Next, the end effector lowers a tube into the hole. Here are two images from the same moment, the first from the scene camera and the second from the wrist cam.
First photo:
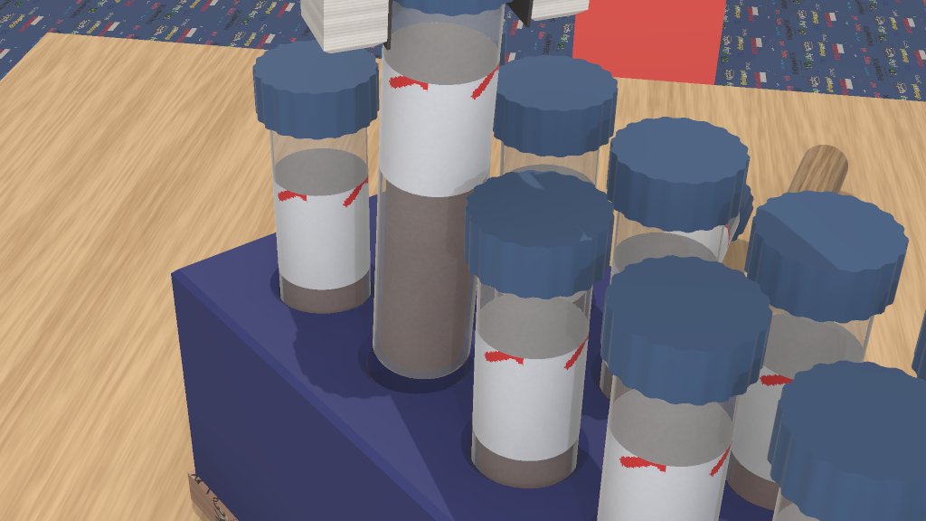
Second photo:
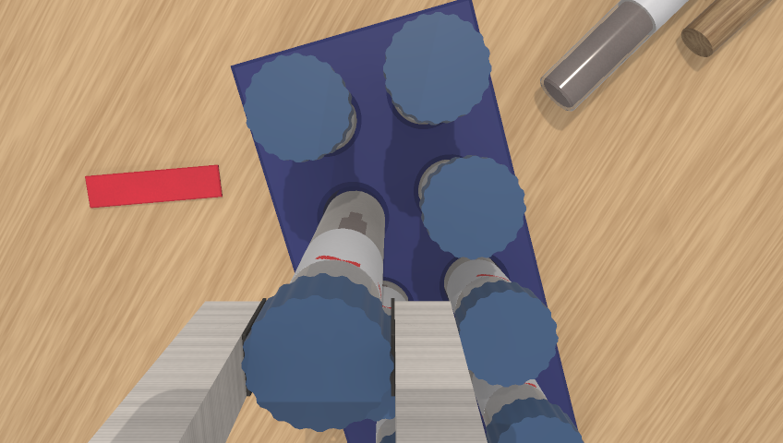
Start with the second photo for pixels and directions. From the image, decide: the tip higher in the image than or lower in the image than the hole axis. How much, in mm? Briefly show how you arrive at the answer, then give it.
Tip at [355, 219], hole at [353, 217]
Gap along the axis ≈ 2.3 mm
Pushed straight in, it lands at [355, 218]
Its miss has a component of 1.0 px toward the bottom of the picture
Scale that way ≈ 2.84 px/mm
Offset = 1.0 / 2.84 = 0.4 mm
So: 0.4 mm lower
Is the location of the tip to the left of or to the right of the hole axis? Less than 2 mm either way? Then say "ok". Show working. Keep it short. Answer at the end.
Tip at [355, 219], hole at [353, 217]
Gap along the axis ≈ 2.3 mm
Pushed straight in, it lands at [355, 218]
Its miss has a component of 2.4 px to the right
Scale that way ≈ 2.87 px/mm
Offset = 2.4 / 2.87 = 0.8 mm
So: ok
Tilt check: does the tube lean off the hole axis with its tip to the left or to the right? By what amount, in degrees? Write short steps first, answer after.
Tip at [355, 219]
50 mm back along its center line: [342, 269]
If it were straight, that would be at [342, 246]
The difference has a component of 0.4 px to the left
At about 3.94 px/mm, that's 0.4 / 3.94 = 0.1 mm
Its rear end leans asin(0.1 / 50) = 0° that way
So: 0°
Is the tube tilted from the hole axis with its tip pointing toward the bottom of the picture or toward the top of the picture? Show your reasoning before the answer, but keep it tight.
Tip at [355, 219]
50 mm back along its center line: [342, 269]
If it were straight, that would be at [342, 246]
The difference has a component of 24.0 px toward the bottom of the picture
At about 3.87 px/mm, that's 24.0 / 3.87 = 6.2 mm
Its rear end leans asin(6.2 / 50) = 7° that way, so its tip points toward the top of the picture
So: up
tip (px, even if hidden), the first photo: [421, 347]
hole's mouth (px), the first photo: [417, 355]
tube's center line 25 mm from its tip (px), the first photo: [427, 257]
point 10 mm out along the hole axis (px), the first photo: [417, 317]
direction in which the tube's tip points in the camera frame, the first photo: [-0.07, 0.76, 0.65]
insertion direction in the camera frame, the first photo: [-0.02, 0.83, 0.56]
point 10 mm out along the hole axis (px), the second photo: [351, 221]
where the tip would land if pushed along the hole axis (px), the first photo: [421, 355]
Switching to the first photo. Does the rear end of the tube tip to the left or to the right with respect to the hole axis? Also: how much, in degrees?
3° right
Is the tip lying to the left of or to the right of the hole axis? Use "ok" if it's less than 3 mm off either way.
ok
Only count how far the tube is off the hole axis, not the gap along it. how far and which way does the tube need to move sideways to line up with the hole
0.9 mm left
